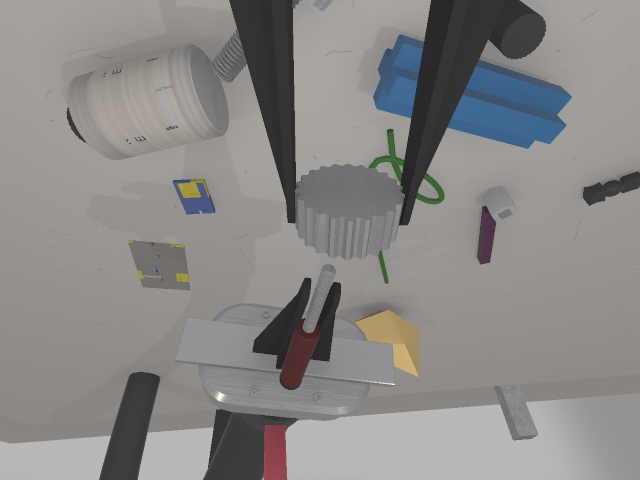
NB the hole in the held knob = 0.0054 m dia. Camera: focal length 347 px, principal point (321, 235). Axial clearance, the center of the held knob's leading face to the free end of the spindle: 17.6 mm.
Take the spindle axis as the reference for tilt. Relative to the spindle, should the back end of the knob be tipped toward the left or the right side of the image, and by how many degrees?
Toward the right side, 12 degrees
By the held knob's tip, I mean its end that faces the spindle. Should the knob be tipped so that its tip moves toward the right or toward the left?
Its tip should move toward the left.
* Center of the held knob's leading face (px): (346, 226)
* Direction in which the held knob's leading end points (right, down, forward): [-0.02, 0.78, 0.62]
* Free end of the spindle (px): (329, 268)
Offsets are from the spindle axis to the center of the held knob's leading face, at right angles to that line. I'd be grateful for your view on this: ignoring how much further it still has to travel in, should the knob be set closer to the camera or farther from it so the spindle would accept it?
closer
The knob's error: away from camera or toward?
Away from the camera.
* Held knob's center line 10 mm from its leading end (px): (348, 199)
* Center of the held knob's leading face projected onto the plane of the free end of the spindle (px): (333, 262)
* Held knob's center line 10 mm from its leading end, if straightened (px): (354, 201)
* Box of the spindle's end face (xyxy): [324, 264, 334, 272]
